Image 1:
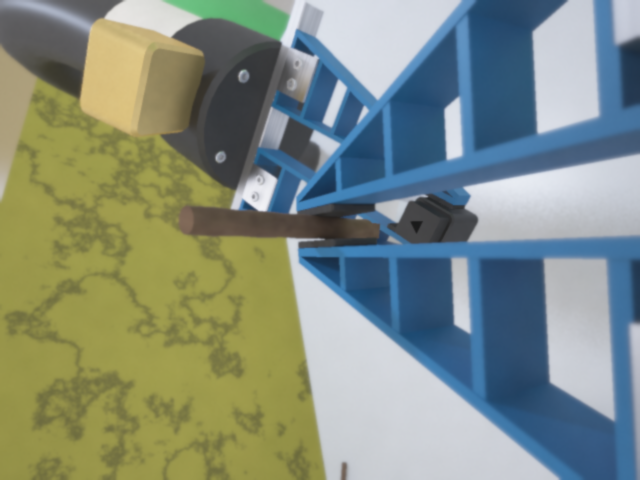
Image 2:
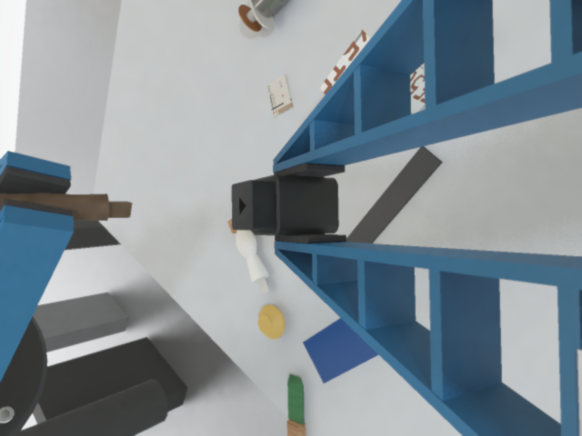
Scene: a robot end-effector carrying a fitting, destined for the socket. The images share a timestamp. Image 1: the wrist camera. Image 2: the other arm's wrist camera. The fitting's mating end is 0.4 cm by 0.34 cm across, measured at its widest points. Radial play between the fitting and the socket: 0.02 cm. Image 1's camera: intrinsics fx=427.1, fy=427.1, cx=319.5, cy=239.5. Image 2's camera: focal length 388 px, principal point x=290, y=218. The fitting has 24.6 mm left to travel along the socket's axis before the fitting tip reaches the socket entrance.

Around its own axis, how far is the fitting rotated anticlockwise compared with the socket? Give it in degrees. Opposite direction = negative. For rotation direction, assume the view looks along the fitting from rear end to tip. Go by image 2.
23
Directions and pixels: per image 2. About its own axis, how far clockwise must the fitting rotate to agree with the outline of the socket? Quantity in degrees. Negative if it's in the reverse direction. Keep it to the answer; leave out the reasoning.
23
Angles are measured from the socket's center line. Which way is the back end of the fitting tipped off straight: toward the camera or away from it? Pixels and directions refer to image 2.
The back end is tipped toward the camera.
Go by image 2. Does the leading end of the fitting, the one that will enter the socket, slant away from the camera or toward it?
away
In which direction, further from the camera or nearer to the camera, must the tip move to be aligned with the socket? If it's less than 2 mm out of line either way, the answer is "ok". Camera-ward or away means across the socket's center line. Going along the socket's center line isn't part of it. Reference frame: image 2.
Nearer
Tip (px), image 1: x=376, y=230
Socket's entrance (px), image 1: x=416, y=225
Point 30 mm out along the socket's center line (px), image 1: x=355, y=225
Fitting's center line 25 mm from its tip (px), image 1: x=304, y=226
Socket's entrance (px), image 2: x=241, y=206
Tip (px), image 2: x=130, y=207
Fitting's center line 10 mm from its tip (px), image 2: x=77, y=207
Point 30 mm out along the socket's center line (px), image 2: x=104, y=205
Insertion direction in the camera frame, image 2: [0.86, -0.01, 0.52]
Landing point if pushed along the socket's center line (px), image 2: x=236, y=207
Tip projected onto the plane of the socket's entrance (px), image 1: x=424, y=229
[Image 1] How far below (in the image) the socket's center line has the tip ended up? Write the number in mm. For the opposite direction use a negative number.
1.3
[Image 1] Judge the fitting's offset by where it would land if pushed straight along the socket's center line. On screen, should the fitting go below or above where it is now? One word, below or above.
above
